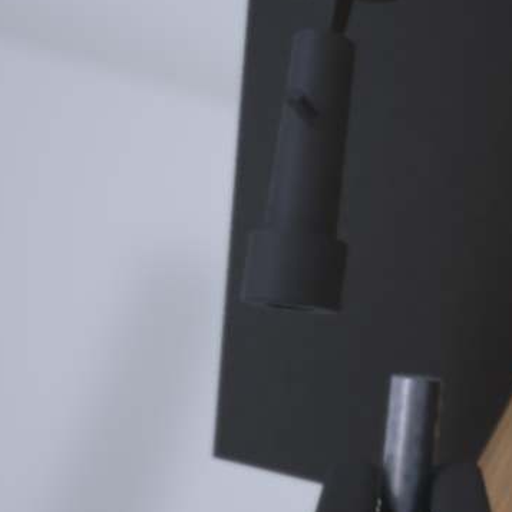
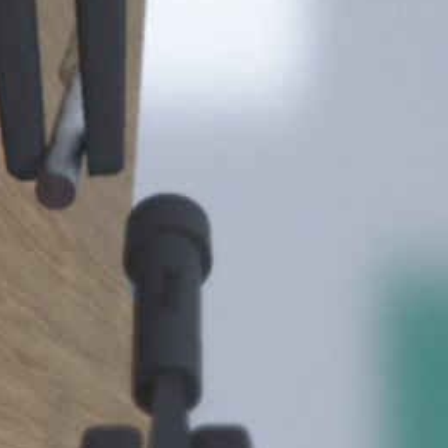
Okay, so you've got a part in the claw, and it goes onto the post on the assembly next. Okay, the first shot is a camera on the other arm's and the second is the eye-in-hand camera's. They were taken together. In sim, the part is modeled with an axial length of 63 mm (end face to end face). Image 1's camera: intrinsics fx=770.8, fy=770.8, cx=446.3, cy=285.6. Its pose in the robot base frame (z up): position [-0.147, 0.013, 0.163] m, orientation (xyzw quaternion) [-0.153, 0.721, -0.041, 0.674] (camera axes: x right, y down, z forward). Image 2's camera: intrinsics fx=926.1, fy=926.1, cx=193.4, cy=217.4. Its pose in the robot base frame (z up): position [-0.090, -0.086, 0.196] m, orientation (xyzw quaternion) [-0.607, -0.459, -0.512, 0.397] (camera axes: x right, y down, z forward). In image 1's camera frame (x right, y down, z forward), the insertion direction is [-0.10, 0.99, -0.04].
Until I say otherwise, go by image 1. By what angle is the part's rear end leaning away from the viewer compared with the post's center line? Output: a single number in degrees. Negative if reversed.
5
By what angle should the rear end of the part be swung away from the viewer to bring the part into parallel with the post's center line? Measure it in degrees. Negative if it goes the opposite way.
-5
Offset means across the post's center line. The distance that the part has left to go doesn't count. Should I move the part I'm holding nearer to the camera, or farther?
I should move it nearer.
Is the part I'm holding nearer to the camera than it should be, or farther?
It's farther than it should be.
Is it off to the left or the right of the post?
left
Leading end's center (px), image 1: (290, 307)
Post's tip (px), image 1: (417, 377)
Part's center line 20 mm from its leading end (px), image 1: (312, 146)
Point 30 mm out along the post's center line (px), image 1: (443, 122)
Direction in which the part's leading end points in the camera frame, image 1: [-0.10, 0.99, -0.12]
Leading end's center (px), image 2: (167, 228)
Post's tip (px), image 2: (55, 191)
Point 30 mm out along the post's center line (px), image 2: (27, 303)
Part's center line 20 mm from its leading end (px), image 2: (167, 317)
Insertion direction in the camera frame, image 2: [-0.03, -0.44, 0.90]
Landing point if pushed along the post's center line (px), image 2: (167, 208)
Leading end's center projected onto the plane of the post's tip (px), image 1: (285, 362)
